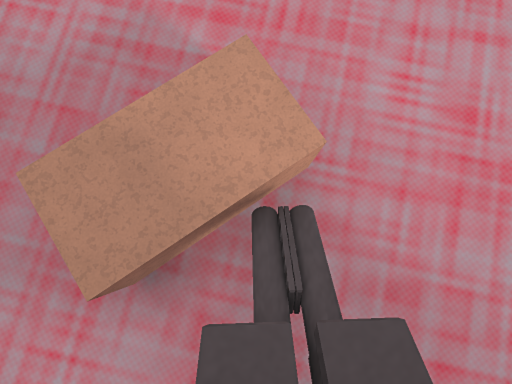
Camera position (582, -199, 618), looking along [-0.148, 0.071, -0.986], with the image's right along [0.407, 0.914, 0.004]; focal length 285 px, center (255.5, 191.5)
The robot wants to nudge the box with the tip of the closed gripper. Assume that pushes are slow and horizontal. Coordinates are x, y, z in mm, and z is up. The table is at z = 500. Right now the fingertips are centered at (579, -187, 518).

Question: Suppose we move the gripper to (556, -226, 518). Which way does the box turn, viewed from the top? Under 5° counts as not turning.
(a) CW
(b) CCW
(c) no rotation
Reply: a
